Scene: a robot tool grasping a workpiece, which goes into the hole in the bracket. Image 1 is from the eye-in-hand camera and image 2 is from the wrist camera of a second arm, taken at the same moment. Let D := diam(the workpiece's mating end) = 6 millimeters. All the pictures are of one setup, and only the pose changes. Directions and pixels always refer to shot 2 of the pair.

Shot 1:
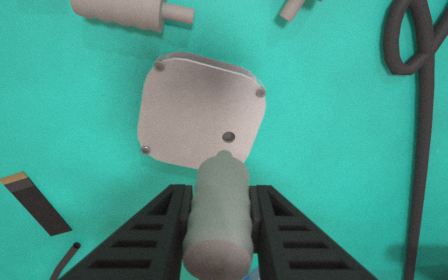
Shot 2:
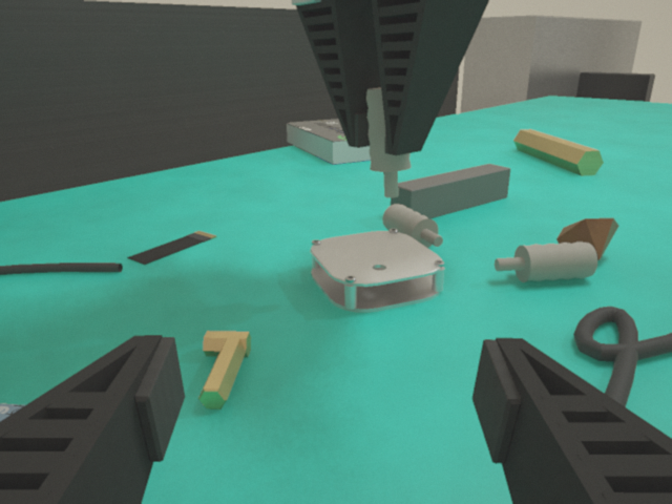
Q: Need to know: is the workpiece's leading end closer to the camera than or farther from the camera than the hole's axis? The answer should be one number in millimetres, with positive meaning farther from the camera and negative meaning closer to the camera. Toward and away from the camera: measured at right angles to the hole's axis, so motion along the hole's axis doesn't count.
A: 7.9
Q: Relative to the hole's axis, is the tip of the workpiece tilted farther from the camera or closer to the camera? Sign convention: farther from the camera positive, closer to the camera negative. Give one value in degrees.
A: -2.5

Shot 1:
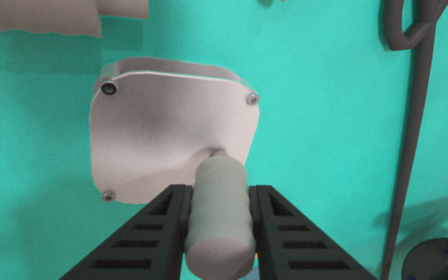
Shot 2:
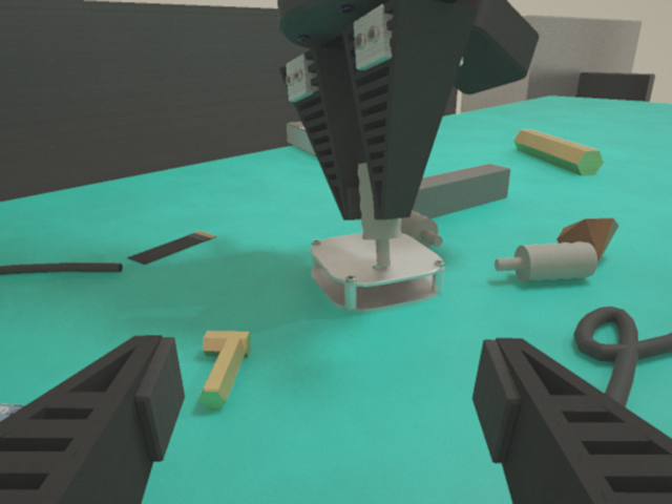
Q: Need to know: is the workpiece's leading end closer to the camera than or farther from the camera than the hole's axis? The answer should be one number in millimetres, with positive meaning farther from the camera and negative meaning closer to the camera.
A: -0.5
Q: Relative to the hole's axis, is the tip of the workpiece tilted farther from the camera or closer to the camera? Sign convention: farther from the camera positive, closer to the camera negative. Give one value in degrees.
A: -16.8

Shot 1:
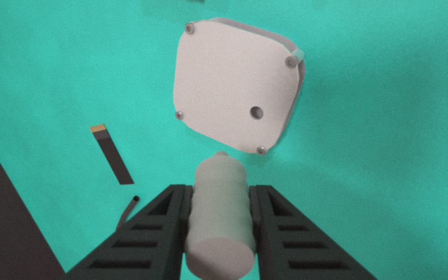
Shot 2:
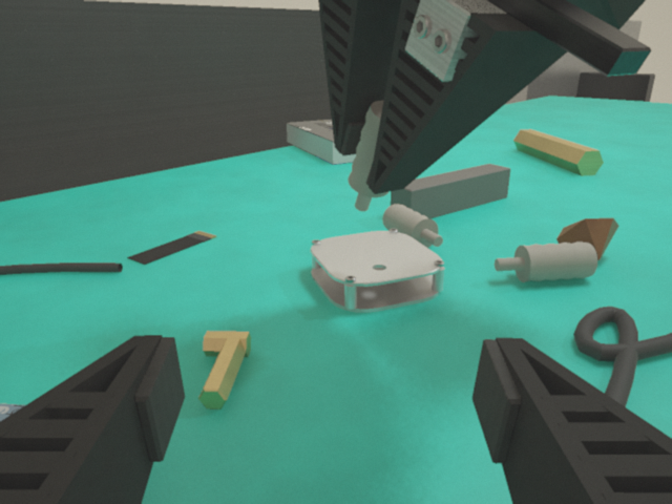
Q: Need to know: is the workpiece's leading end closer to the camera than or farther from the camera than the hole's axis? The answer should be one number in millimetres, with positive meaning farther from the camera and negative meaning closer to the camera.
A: -1.5
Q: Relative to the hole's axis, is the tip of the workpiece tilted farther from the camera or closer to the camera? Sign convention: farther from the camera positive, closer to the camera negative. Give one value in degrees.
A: 20.8

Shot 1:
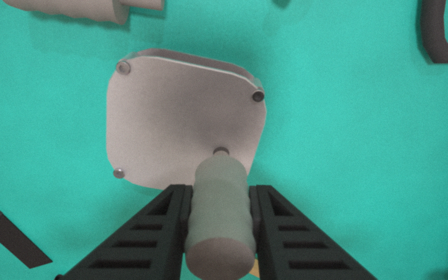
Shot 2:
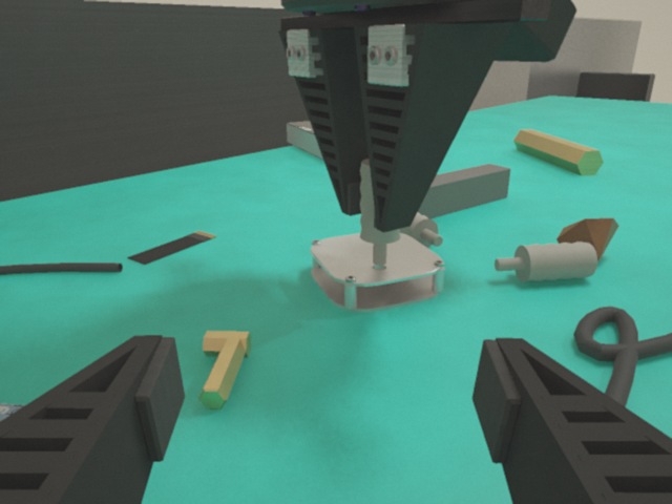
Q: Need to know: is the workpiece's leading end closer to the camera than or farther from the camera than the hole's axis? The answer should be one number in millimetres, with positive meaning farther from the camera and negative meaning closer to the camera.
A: 0.0
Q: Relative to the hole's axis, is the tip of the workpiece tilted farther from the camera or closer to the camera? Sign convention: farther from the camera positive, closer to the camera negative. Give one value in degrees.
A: 0.0

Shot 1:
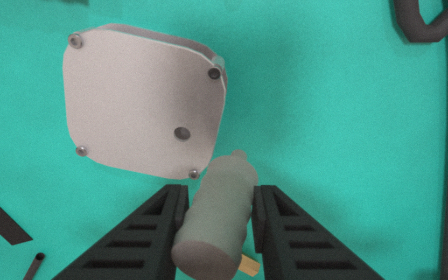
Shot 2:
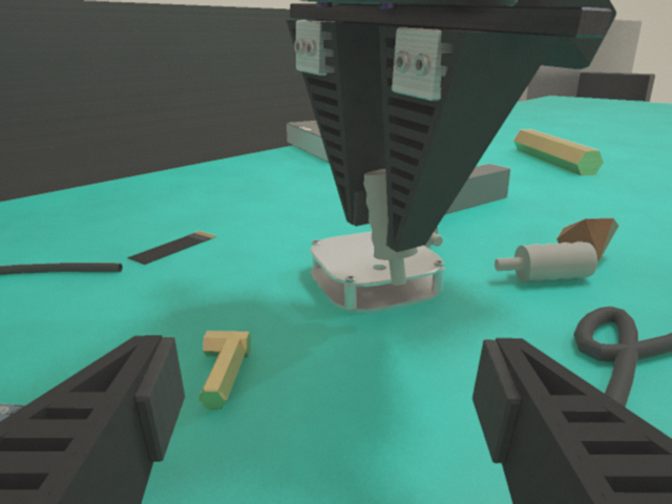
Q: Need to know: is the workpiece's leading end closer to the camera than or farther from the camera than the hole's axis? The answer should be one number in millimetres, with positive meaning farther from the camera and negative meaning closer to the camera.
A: -20.6
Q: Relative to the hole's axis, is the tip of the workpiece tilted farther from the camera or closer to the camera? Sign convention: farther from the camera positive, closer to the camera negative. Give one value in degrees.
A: -6.5

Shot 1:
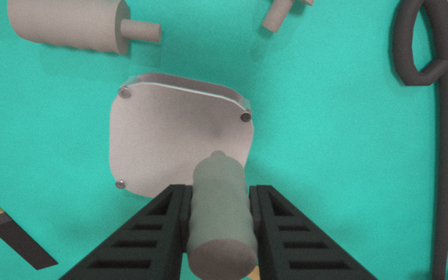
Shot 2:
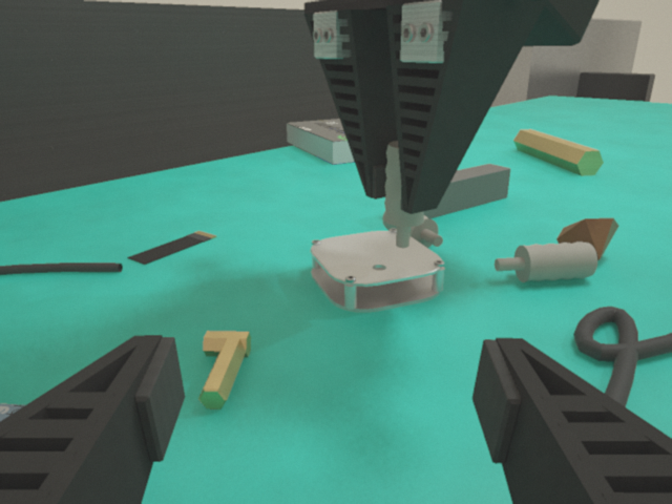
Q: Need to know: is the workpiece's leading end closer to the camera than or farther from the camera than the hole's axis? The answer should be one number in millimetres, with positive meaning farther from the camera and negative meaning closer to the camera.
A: 5.1
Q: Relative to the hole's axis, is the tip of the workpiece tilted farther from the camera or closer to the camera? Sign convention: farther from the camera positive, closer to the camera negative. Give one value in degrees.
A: 2.1
